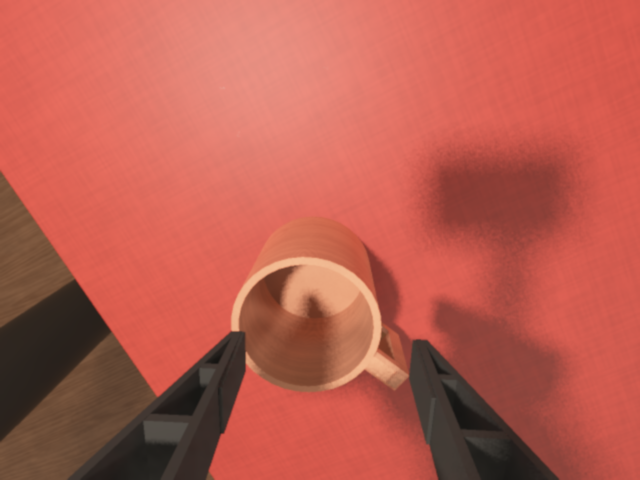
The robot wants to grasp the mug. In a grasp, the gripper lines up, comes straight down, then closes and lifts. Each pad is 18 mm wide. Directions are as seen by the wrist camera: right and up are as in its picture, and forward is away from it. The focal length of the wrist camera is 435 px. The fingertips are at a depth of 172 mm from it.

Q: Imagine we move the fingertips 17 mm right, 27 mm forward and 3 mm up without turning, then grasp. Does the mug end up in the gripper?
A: No

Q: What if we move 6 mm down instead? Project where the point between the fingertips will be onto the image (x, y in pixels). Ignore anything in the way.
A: (327, 369)

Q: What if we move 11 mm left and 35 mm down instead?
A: (299, 444)
